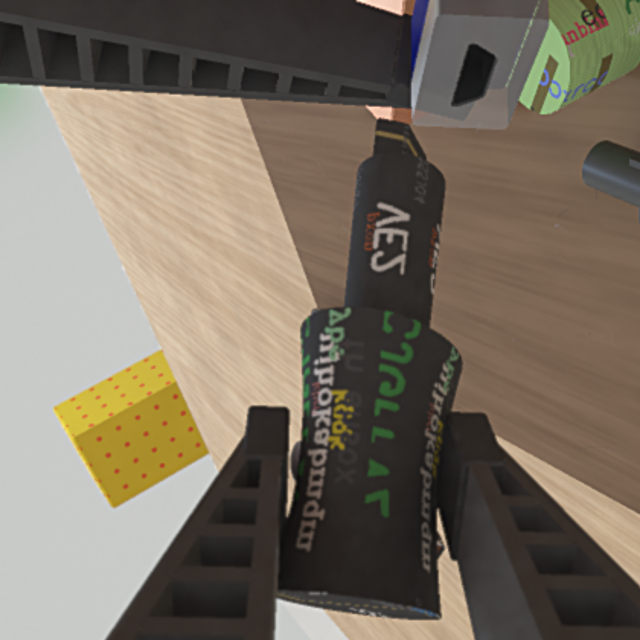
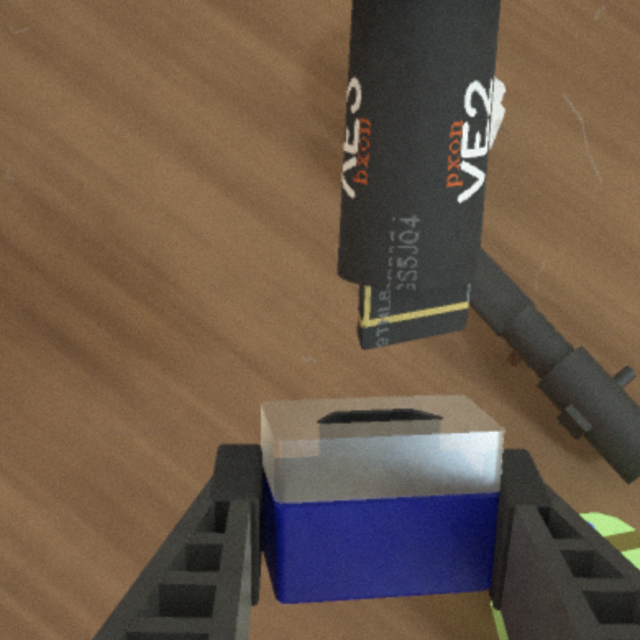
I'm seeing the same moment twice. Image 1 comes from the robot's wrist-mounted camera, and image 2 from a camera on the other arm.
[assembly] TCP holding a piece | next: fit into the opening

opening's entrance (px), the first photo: (475, 77)
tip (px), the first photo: (405, 142)
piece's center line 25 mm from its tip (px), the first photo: (391, 270)
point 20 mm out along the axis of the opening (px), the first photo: (477, 175)
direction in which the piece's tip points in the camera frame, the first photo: [0.11, -0.96, 0.24]
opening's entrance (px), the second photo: (377, 415)
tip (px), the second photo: (403, 334)
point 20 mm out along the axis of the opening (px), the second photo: (381, 271)
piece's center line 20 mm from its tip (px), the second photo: (415, 165)
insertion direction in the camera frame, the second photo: [0.00, 0.94, 0.35]
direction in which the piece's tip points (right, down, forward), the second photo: [-0.02, 0.90, 0.44]
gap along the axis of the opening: 14.0 mm
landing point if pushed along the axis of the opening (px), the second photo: (399, 443)
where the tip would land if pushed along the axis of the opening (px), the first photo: (405, 74)

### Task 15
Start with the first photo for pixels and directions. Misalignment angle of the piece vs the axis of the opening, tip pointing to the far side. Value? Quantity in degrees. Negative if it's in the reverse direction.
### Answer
1

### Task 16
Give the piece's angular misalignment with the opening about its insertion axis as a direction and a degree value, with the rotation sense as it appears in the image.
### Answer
anticlockwise 27 deg

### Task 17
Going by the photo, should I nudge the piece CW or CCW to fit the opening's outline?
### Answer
Nudge it 27° CW.

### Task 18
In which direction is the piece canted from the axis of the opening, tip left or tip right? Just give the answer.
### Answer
right

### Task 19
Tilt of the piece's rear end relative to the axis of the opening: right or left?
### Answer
left

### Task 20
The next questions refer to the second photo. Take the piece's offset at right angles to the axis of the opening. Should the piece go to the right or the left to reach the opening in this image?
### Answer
The left

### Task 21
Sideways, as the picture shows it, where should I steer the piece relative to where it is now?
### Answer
Further left
